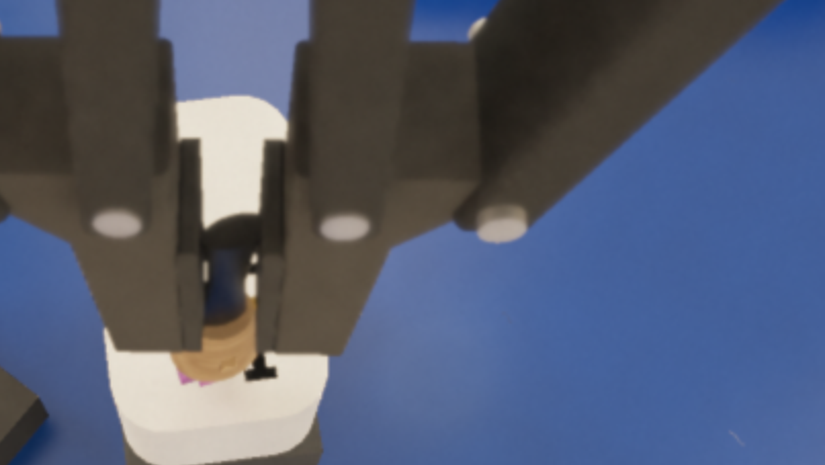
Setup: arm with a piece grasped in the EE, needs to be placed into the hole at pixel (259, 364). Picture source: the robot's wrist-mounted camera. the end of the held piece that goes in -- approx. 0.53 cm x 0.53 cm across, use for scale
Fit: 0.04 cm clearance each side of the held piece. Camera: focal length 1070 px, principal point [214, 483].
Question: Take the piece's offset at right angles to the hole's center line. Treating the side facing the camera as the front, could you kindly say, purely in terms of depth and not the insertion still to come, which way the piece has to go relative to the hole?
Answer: Toward the back

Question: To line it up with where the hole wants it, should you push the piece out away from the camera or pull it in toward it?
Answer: Push out

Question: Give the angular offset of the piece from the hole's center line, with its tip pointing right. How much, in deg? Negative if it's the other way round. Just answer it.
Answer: -3

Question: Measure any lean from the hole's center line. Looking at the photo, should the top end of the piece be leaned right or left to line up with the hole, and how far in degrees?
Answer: Left, 3°

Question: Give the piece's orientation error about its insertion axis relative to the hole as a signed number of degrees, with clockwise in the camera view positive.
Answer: -10°

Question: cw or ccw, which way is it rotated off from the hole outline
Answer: ccw

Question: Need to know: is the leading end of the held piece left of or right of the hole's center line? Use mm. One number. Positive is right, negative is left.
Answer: -8.7

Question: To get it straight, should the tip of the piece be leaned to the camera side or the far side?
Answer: Lean it 5° to the camera side.

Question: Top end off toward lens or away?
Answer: toward

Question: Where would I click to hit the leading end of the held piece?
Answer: [209, 369]

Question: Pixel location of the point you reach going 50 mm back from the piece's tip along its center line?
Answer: [225, 283]

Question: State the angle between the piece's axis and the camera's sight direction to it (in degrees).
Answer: 13°

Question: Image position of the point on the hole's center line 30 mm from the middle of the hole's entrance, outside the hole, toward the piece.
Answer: [267, 300]

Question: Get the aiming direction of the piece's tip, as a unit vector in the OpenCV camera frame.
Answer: [-0.05, 0.12, 0.99]

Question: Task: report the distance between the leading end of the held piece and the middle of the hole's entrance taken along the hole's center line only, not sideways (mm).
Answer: 2.8 mm

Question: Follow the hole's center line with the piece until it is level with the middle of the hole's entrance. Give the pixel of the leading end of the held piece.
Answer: [209, 374]

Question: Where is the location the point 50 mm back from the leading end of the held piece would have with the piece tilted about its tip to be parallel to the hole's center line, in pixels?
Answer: [208, 246]
